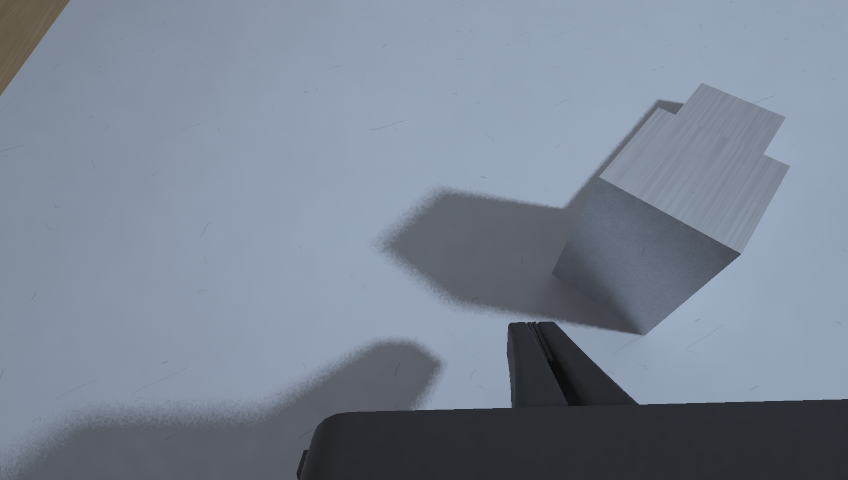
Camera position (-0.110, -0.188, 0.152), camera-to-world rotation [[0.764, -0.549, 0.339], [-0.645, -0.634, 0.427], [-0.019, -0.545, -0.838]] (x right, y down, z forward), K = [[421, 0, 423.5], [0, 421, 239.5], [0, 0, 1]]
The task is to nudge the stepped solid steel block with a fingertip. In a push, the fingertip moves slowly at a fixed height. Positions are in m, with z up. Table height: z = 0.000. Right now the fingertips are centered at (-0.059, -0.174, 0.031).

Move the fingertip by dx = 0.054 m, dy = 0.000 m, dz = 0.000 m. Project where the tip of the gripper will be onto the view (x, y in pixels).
(638, 238)

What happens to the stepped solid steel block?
It slides along with almost no turn.

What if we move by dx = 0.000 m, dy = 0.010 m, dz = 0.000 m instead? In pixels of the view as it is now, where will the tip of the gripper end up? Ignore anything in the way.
(506, 315)

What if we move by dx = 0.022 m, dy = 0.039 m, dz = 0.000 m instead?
(488, 218)

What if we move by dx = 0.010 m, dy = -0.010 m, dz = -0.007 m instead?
(570, 349)

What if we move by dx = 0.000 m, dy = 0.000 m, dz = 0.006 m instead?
(534, 331)

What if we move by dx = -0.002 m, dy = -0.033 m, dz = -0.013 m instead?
(602, 442)
